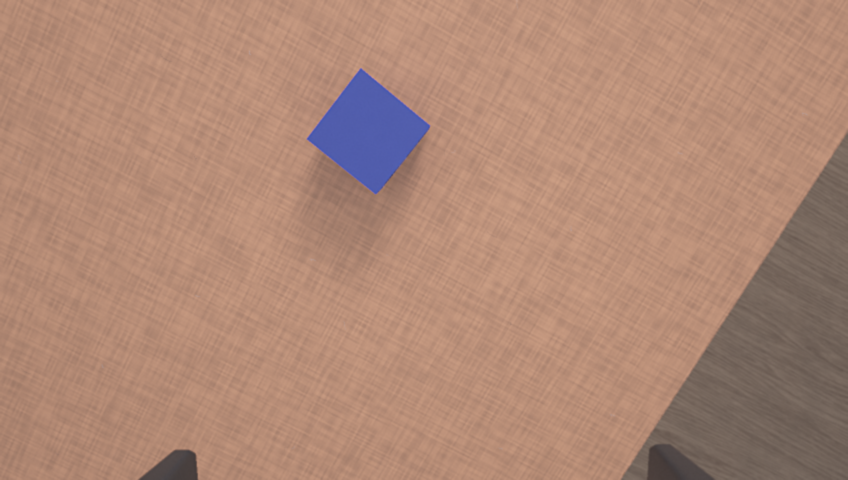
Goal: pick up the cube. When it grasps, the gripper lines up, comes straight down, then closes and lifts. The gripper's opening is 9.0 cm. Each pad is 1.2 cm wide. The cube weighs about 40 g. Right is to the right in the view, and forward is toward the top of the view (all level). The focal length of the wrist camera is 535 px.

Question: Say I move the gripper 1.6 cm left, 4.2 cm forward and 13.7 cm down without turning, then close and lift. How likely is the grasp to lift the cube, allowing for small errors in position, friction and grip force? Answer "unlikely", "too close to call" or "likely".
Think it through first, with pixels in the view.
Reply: Open fingertips: (281, 201) and (486, 199)
Their height above the table: 1.9 cm
Way in: clear.
The fingers overlap it by 1.6 cm from their tips.
They only catch its edge, so the first finger pushes it aside.
Answer: unlikely
